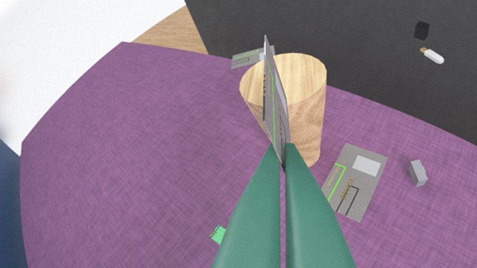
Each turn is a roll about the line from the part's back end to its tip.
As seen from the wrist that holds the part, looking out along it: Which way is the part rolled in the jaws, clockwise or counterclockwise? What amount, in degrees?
Counterclockwise, 16°
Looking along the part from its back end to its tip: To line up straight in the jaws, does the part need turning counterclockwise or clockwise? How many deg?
Clockwise, 16°
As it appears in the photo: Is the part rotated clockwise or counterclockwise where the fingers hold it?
Counterclockwise
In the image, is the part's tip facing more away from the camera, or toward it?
Away
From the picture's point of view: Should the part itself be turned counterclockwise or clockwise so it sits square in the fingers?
Clockwise
